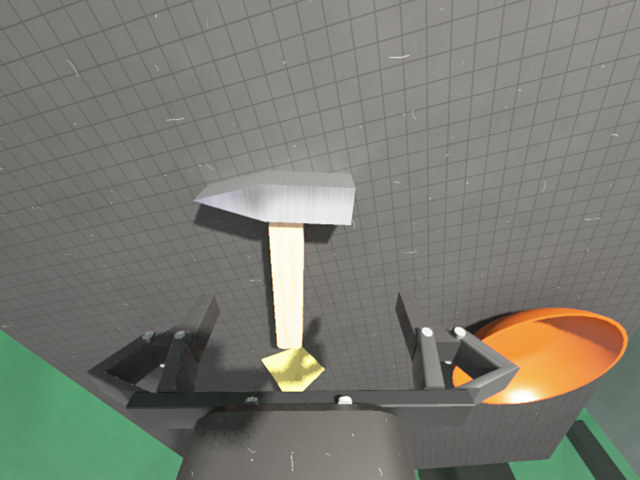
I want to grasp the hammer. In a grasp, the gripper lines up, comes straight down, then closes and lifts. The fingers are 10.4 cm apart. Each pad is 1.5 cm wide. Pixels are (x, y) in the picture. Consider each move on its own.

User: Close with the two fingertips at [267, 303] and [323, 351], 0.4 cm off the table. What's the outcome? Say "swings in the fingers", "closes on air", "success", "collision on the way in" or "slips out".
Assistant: slips out

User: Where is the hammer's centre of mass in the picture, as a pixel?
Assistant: [291, 206]

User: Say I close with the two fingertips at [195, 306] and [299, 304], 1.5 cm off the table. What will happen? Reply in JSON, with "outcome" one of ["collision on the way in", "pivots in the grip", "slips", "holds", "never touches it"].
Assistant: {"outcome": "collision on the way in"}
